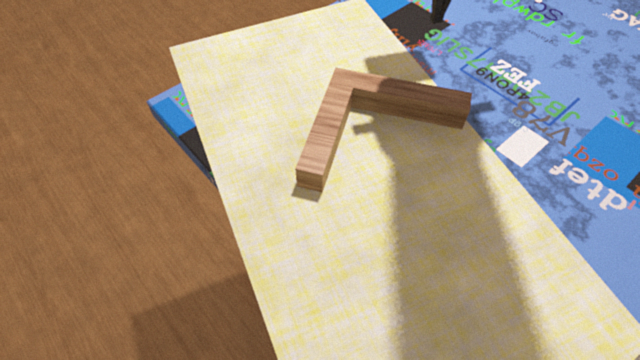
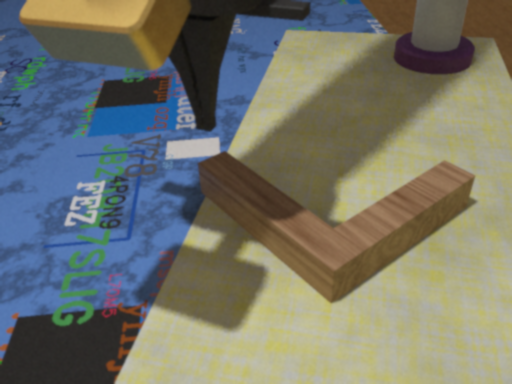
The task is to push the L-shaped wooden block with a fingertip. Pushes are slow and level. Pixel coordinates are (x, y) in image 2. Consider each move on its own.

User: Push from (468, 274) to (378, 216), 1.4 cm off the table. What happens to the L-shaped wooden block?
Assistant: It slides, and turns counterclockwise by about 10° (seen from above).

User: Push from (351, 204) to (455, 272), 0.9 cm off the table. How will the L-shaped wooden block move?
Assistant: It slides, and turns clockwise by about 25° (seen from above).

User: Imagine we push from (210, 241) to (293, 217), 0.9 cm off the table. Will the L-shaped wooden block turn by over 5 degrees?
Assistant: Yes.

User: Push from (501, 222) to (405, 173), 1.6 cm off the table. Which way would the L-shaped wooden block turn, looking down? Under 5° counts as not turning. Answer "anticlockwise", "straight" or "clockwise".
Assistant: anticlockwise

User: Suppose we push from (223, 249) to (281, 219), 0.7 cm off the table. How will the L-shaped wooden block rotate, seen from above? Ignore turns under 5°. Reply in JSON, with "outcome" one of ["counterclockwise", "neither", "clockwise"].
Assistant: {"outcome": "clockwise"}

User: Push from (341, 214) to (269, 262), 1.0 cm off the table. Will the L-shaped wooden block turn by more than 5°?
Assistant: No

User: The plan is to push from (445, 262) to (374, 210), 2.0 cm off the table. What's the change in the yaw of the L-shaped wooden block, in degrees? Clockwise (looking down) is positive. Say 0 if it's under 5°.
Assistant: -11

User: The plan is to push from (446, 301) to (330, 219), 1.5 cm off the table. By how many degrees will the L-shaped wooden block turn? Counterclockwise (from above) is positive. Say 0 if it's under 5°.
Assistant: 0

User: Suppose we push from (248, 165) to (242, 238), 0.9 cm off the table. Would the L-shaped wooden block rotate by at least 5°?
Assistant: Yes

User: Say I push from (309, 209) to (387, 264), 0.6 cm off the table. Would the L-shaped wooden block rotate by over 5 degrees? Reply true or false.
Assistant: false

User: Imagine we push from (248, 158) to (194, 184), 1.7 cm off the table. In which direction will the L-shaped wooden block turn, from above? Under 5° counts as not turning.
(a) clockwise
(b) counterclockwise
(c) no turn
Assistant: b

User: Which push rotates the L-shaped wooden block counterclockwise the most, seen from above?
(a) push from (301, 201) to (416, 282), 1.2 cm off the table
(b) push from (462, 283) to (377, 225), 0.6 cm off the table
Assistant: (b)

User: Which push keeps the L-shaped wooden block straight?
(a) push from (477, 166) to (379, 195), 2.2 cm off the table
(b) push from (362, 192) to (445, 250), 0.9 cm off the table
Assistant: (a)
